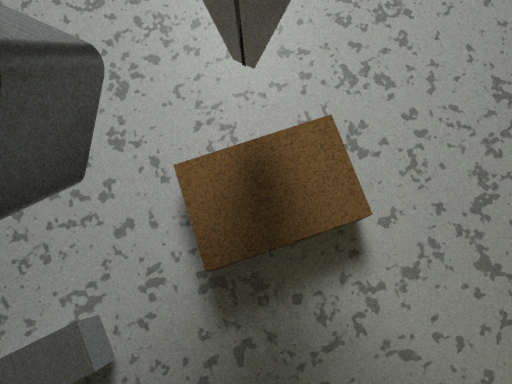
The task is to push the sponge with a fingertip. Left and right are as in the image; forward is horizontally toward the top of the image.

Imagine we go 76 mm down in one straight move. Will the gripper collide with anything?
Yes
